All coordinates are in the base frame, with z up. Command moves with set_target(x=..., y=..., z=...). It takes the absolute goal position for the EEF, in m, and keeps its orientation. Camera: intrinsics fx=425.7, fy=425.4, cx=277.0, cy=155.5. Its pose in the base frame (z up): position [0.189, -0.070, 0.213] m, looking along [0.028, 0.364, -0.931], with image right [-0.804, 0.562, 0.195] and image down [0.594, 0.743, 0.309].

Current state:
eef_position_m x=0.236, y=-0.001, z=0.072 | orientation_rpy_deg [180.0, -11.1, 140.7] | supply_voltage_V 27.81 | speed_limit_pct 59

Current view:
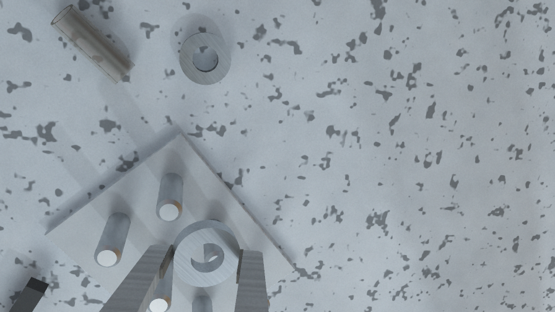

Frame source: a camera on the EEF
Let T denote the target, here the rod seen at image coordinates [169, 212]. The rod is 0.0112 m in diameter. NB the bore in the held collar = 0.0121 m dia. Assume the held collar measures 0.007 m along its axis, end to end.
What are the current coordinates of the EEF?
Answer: x=0.236, y=-0.001, z=0.072
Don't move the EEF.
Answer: set_target(x=0.236, y=-0.001, z=0.072)
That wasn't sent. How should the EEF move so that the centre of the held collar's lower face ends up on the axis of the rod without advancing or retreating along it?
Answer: set_target(x=0.246, y=-0.011, z=0.072)
